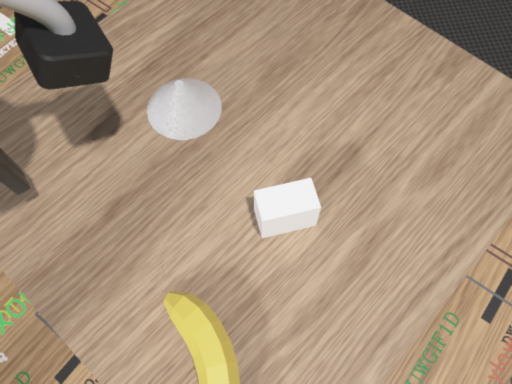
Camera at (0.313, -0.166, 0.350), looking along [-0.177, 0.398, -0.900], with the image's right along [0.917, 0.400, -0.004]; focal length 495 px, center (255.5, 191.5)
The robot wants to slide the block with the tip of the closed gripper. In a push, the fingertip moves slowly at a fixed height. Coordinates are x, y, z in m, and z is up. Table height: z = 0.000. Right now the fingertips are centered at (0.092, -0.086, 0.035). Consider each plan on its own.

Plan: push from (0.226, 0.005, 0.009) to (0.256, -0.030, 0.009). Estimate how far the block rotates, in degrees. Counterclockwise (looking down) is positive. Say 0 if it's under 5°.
38

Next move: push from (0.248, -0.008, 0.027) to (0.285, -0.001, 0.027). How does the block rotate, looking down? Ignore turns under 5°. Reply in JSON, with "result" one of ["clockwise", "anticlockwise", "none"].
{"result": "clockwise"}

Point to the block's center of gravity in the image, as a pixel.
(285, 208)

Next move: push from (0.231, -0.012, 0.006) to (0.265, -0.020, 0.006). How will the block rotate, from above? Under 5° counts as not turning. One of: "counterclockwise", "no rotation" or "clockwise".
counterclockwise

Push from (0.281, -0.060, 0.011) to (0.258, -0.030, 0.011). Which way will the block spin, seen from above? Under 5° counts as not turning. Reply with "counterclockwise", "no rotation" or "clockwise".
clockwise

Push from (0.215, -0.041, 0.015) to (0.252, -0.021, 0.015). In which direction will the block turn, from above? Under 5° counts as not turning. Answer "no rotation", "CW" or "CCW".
CW
